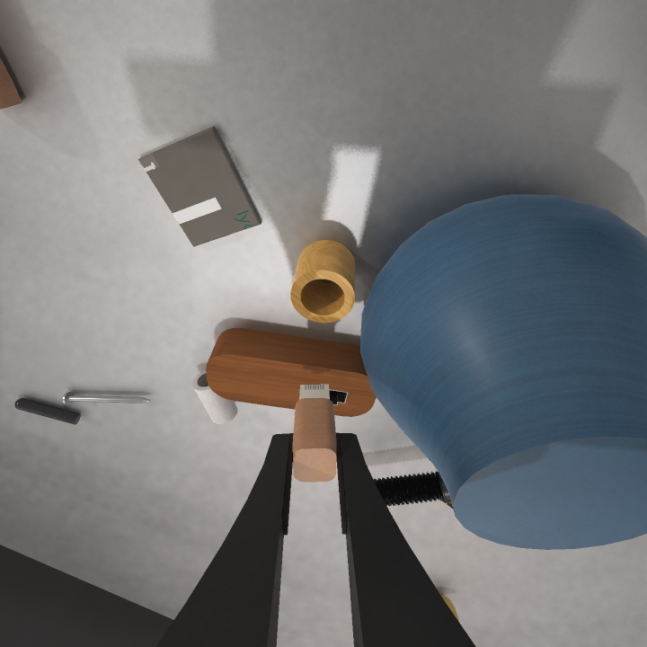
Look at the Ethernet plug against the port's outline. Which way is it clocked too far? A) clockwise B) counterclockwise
B
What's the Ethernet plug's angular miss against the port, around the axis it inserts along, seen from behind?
7.6 degrees counterclockwise
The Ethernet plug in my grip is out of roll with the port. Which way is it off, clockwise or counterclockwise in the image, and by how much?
Counterclockwise, by 7.6°.
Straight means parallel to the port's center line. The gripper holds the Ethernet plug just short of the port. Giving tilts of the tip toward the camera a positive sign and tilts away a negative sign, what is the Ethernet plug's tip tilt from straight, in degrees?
-16.6°
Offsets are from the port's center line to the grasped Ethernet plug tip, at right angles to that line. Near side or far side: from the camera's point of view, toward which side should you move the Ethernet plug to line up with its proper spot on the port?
Far side
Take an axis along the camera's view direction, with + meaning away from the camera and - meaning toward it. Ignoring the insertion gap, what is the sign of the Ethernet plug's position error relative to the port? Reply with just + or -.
-
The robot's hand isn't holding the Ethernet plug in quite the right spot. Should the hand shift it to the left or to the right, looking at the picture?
It should shift it to the right.
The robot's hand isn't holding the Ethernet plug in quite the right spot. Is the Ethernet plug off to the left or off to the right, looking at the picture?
It's off to the left.
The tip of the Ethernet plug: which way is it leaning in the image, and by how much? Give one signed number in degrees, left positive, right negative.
4.2°
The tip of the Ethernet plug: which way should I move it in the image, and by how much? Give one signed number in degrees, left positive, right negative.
-4.2°
